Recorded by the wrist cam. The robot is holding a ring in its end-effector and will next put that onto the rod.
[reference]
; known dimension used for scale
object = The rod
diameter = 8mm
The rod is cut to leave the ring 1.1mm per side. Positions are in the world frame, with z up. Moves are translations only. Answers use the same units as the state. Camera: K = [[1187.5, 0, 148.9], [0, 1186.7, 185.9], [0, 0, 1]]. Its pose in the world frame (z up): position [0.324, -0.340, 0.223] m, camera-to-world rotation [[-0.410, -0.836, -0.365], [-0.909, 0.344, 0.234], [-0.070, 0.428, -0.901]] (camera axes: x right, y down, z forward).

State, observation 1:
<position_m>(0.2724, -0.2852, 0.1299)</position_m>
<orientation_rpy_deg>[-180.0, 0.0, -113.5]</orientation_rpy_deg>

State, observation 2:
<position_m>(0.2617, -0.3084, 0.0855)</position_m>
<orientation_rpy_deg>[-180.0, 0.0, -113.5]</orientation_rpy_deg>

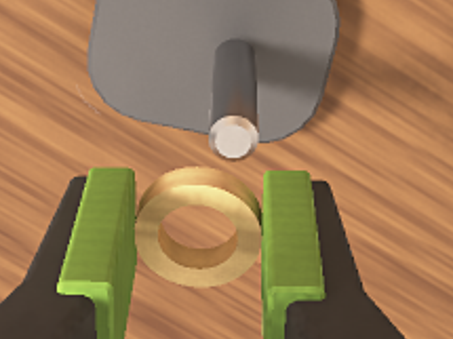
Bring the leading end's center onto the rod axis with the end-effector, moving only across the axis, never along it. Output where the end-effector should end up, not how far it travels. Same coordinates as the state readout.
(0.2561, -0.3106, 0.0855)
